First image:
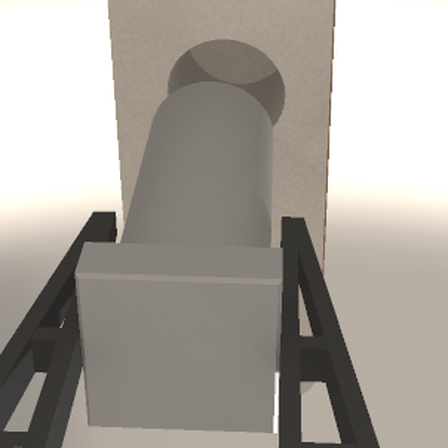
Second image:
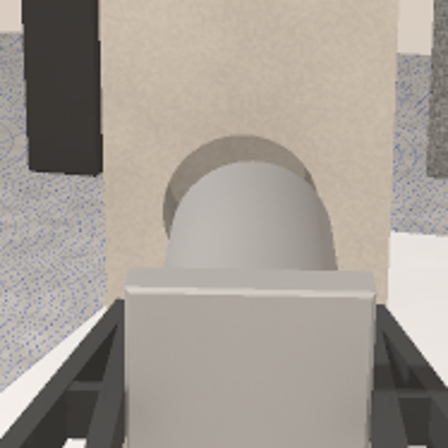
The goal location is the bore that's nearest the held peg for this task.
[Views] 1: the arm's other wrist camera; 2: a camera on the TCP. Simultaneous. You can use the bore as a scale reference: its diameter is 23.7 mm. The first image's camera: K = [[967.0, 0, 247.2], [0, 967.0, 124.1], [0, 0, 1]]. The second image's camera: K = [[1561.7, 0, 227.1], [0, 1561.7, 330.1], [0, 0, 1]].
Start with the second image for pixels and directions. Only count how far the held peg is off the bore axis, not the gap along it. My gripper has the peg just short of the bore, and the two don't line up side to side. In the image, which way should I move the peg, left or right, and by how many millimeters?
Left, 1.0 mm

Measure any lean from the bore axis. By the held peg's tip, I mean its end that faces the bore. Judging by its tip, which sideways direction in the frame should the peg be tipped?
Left

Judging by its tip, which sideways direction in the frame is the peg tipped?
Right

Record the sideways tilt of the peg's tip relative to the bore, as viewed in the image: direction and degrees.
Right, 2°
